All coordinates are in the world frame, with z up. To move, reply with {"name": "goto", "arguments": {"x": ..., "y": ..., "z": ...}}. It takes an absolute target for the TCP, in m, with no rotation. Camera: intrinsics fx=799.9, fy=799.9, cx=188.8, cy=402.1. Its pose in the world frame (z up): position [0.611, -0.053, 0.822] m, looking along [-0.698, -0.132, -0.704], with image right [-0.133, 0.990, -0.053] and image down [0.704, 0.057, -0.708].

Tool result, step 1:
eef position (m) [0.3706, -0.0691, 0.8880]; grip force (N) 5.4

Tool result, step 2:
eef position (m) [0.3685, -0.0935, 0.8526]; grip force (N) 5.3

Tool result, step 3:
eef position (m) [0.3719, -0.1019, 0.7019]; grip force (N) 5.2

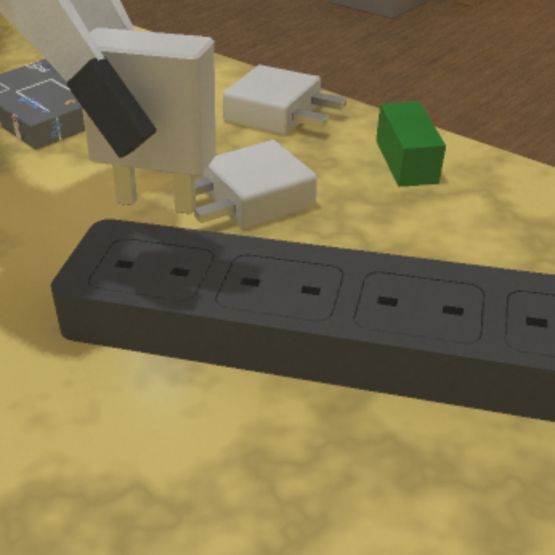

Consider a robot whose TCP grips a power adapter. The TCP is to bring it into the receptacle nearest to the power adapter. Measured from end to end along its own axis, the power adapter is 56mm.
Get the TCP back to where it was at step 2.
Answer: {"name": "goto", "arguments": {"x": 0.3685, "y": -0.0935, "z": 0.8526}}

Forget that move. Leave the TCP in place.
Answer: {"name": "goto", "arguments": {"x": 0.3719, "y": -0.1019, "z": 0.7019}}
